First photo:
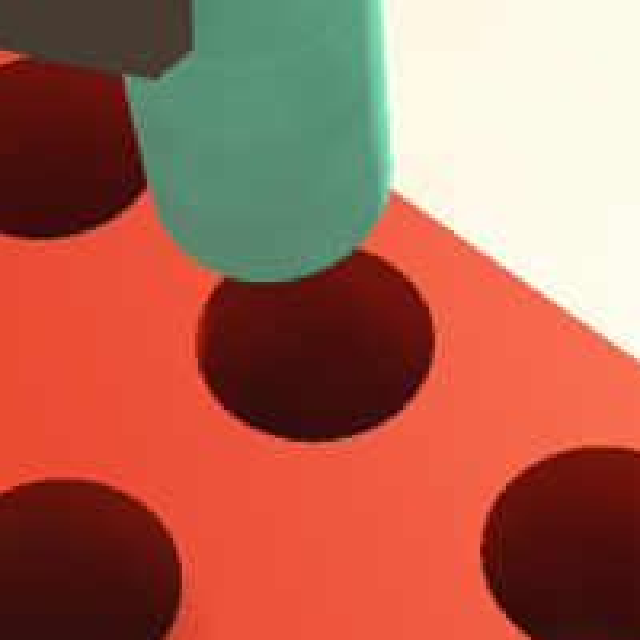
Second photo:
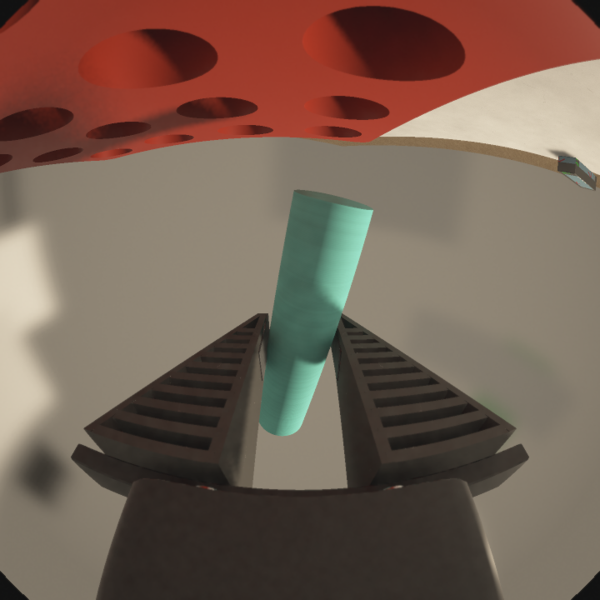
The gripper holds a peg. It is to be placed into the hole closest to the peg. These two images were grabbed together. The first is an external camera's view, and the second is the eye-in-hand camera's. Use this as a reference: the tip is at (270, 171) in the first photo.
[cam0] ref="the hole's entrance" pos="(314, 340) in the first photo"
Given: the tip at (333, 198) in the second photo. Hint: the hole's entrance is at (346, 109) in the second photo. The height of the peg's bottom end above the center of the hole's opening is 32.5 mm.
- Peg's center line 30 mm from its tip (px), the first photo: (248, 23)
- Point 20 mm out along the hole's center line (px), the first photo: (314, 240)
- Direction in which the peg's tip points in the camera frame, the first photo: [0.13, 0.30, 0.94]
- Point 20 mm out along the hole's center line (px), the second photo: (343, 163)
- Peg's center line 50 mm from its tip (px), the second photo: (304, 322)
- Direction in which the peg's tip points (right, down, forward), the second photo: [0.19, -0.85, -0.49]
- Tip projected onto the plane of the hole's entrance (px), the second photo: (339, 105)
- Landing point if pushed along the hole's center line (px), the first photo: (274, 338)

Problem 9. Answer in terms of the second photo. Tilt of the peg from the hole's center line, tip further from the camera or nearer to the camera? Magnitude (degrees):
Nearer, 2°

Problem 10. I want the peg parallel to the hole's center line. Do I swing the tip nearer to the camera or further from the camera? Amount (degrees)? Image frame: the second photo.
Further, 2°

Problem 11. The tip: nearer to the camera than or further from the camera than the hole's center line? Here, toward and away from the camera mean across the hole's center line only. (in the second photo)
Nearer

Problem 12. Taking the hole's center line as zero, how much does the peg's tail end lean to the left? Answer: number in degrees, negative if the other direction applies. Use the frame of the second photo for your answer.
9

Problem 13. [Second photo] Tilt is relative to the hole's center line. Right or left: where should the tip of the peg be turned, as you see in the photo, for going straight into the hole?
left

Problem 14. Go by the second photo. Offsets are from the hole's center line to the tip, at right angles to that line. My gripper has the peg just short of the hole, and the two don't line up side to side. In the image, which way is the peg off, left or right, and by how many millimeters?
Left, 2.5 mm

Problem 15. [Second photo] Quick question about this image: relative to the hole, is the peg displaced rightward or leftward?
It's displaced leftward.

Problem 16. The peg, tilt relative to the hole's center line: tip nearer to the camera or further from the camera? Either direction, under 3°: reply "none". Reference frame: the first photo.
Further

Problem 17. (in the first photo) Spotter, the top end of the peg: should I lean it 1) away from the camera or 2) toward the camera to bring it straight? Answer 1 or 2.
1

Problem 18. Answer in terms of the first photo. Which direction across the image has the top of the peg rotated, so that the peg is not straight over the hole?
Left

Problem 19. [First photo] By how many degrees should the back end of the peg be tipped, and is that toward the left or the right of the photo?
4°, toward the right.
